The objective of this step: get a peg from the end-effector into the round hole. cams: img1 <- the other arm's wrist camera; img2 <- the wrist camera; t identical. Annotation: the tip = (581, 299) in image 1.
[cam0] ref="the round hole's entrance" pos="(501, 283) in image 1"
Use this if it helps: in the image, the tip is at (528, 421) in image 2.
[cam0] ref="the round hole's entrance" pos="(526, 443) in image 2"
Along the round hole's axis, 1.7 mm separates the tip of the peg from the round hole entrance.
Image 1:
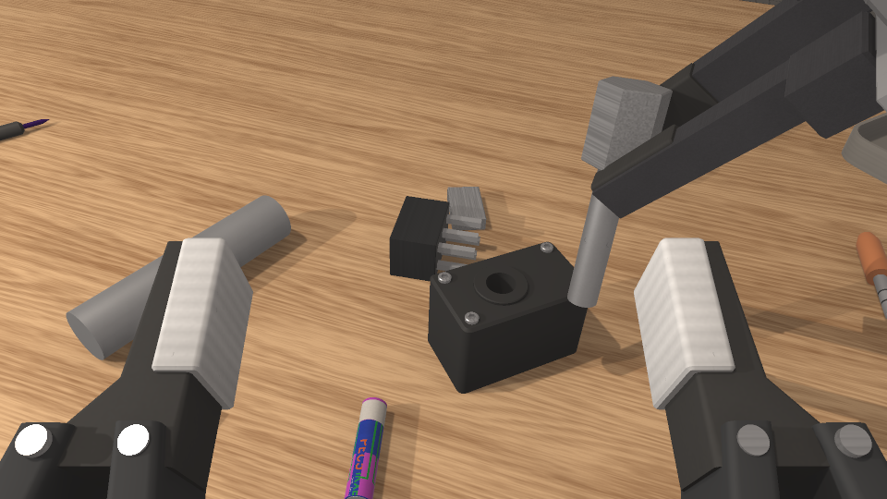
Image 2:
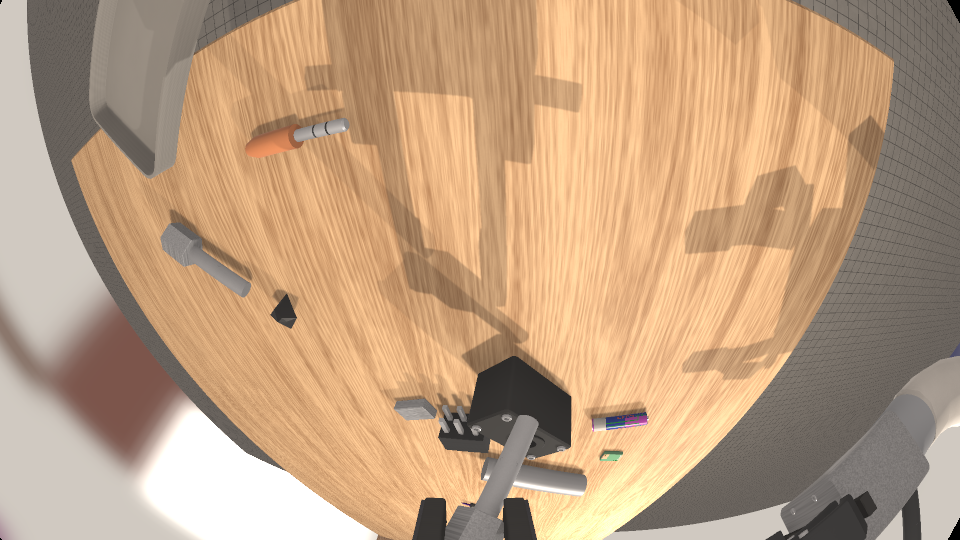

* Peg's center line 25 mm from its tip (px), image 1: (595, 246)
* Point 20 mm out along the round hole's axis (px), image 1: (505, 247)
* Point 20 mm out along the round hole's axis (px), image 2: (523, 472)
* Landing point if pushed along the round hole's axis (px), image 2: (528, 418)
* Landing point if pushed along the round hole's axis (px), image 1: (581, 302)
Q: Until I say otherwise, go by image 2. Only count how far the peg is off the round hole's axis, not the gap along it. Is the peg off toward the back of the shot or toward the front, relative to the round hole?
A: Toward the front
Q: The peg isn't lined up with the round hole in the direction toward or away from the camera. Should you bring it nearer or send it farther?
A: Farther
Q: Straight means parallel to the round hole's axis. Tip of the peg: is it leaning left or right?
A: Right.
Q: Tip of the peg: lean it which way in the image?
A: Left
